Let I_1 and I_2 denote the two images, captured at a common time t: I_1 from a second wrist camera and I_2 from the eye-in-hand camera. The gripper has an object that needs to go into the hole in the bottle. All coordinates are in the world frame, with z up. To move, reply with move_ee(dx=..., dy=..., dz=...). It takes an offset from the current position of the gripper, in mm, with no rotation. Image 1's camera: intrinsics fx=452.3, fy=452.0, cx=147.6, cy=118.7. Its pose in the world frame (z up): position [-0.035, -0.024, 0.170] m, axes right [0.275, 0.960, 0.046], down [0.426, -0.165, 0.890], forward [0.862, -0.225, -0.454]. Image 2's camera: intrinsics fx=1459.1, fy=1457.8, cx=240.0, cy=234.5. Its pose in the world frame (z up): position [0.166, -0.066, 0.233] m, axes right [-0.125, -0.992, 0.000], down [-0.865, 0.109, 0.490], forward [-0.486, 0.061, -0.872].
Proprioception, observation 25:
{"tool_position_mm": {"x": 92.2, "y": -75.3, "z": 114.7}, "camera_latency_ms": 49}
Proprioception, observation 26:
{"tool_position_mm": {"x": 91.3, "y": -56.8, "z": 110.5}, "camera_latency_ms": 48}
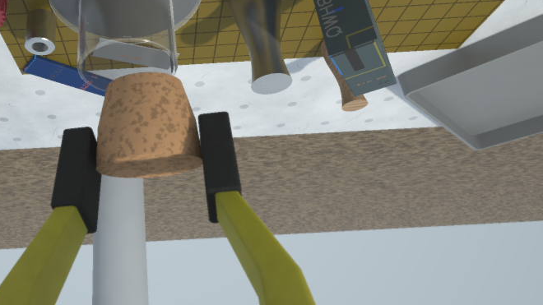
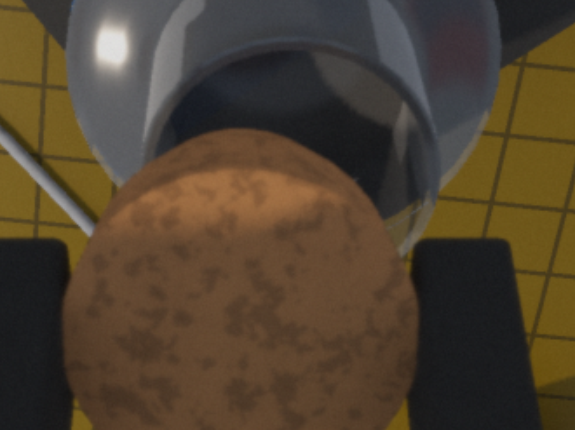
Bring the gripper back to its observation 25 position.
move_ee(dx=0.9, dy=-18.5, dz=4.2)

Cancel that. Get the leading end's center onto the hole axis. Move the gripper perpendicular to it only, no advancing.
move_ee(dx=1.6, dy=-6.0, dz=0.0)
